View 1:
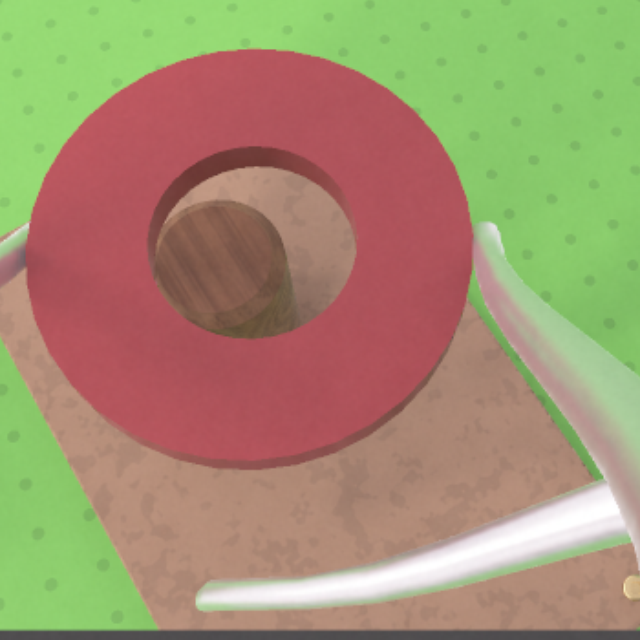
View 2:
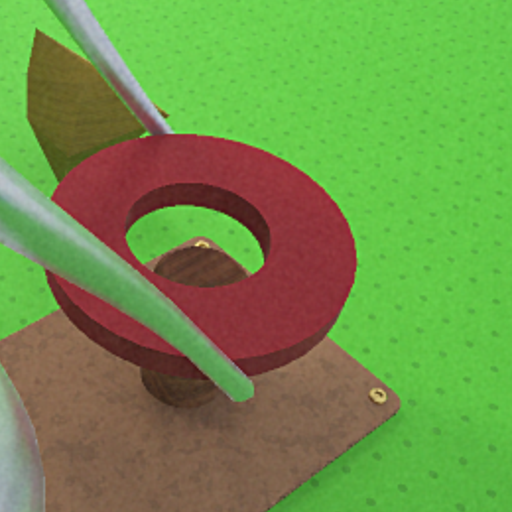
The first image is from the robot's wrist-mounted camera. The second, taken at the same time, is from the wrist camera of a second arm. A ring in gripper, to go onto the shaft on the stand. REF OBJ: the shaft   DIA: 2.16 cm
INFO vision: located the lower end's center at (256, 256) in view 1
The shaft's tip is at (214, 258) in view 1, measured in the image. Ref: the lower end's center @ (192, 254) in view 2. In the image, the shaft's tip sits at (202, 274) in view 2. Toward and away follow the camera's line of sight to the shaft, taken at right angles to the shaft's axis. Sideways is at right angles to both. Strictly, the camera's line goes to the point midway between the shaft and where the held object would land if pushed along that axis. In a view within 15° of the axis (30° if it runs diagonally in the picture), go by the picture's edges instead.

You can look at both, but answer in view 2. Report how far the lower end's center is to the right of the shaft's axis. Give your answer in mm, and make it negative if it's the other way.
-2.7

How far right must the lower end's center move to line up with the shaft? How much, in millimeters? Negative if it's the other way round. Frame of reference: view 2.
2.7

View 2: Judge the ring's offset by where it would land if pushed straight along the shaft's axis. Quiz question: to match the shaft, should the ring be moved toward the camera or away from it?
Away from it

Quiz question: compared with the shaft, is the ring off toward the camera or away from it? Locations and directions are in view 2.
Toward it

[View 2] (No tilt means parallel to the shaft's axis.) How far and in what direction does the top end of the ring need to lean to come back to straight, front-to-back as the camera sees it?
2.0° away from the camera

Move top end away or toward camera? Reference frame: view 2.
away
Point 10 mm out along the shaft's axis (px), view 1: (204, 233)
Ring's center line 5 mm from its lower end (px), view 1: (253, 243)
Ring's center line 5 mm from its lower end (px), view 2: (196, 237)
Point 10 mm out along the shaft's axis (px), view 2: (208, 241)
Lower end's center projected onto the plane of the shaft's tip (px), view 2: (183, 302)
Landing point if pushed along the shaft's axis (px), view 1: (266, 291)

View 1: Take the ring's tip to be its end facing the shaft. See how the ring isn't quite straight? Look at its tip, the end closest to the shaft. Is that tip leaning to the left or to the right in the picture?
Left

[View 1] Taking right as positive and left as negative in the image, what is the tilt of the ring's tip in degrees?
-2.2°

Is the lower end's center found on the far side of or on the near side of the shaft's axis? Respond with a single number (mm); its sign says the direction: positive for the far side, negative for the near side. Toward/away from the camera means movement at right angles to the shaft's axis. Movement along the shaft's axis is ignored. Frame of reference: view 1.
-8.0

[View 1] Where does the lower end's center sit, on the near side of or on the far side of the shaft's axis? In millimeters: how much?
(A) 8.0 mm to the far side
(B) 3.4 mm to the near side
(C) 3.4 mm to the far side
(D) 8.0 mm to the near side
D
